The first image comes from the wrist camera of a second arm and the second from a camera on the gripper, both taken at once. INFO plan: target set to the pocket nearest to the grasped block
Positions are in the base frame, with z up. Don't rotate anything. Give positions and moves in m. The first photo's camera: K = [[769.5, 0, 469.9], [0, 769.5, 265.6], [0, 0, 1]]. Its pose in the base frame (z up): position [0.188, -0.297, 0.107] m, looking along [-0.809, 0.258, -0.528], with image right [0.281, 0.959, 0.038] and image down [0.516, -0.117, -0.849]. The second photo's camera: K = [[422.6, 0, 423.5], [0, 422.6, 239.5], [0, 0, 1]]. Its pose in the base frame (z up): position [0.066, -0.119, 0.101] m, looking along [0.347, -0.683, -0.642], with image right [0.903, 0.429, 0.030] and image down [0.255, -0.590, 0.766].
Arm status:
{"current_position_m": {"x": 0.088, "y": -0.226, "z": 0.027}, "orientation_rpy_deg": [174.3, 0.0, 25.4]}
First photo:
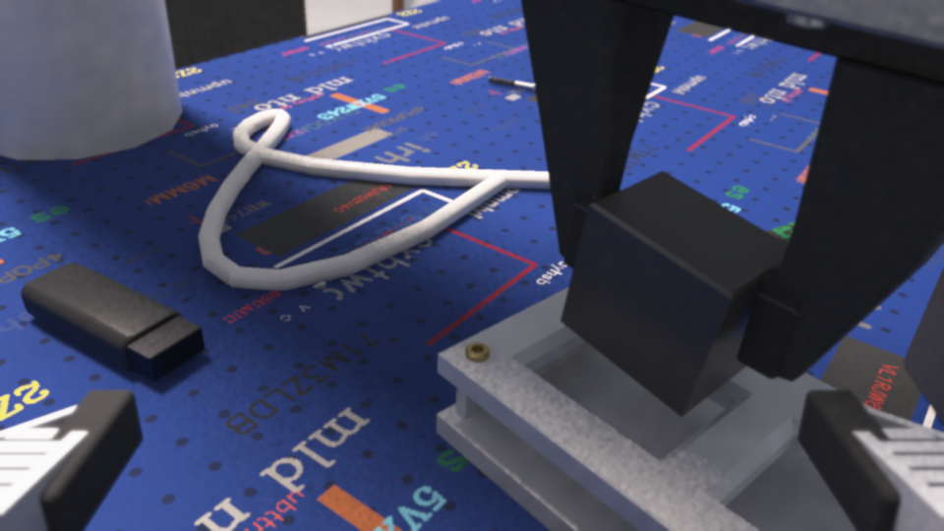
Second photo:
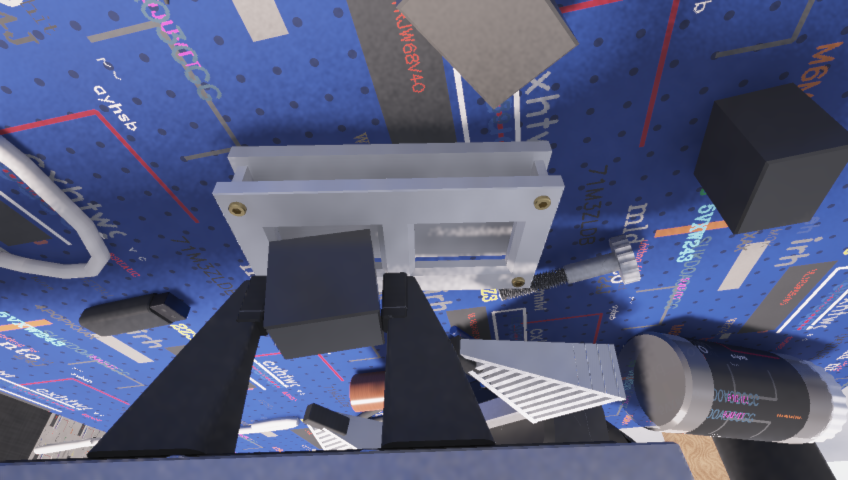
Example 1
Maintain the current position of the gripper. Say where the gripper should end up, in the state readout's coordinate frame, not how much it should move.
{"x": 0.088, "y": -0.226, "z": 0.027}
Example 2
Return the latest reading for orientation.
[174.3, 0.0, 25.4]
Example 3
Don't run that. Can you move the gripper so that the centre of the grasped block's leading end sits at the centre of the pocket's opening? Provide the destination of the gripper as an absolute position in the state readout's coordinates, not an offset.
{"x": 0.090, "y": -0.231, "z": 0.023}
